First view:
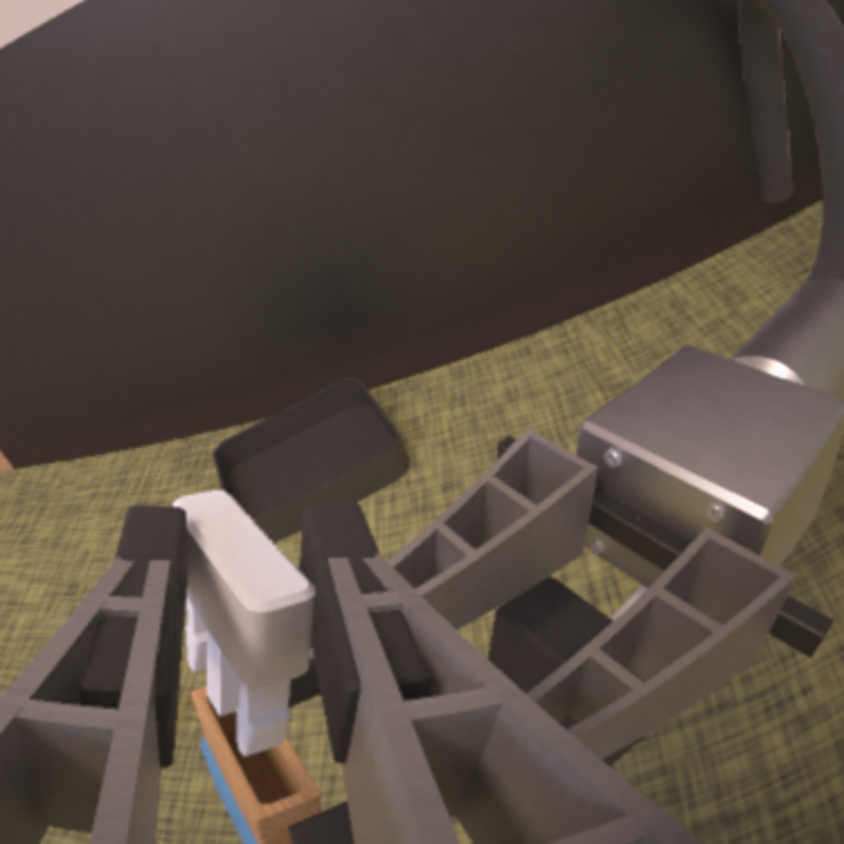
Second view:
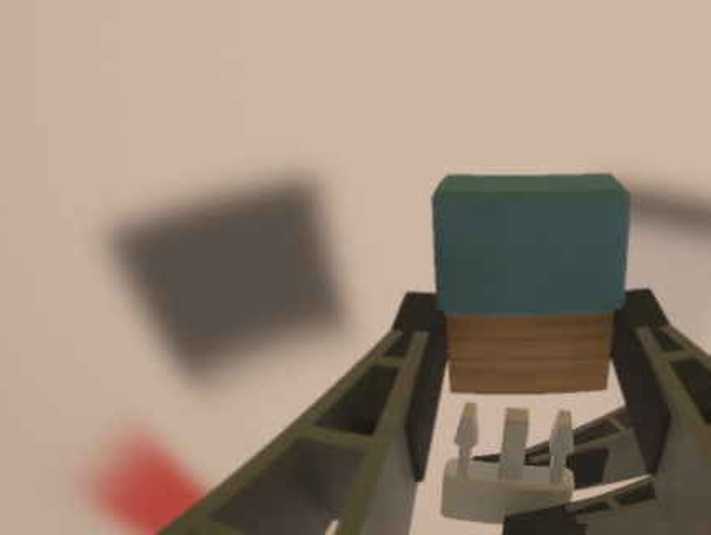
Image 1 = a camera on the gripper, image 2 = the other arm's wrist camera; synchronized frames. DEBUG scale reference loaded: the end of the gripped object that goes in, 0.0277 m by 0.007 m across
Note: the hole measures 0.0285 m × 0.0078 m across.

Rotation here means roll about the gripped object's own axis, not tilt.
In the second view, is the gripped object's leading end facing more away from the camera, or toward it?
toward

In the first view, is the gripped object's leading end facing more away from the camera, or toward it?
away

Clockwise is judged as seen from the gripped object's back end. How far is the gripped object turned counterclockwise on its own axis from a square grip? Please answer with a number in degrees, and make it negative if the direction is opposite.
+22.4
